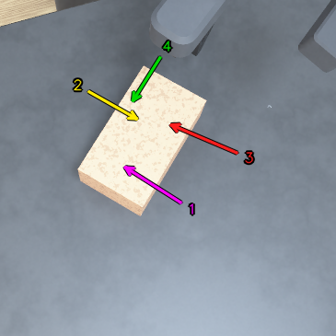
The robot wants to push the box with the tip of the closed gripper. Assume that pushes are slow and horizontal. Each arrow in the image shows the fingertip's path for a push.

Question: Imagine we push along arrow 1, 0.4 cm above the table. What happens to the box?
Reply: It slides, and turns clockwise by about 25° (seen from above).
